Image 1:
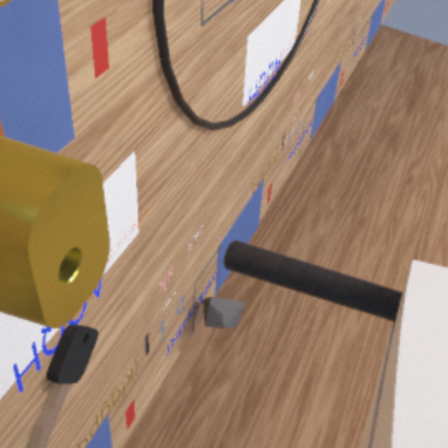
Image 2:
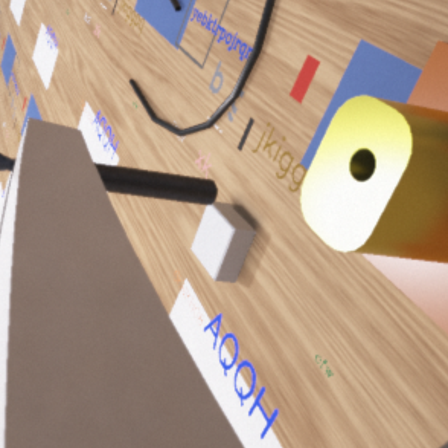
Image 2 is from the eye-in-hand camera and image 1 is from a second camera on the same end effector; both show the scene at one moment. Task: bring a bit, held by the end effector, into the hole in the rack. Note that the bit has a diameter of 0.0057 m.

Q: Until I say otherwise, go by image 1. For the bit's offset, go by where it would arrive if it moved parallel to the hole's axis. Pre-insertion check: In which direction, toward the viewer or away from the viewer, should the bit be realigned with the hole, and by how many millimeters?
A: Away from the viewer, 8.2 mm
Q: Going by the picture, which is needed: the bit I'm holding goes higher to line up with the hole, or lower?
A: lower
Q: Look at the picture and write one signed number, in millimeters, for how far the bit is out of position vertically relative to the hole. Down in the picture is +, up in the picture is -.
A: -10.9 mm
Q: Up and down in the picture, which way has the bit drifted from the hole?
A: Up
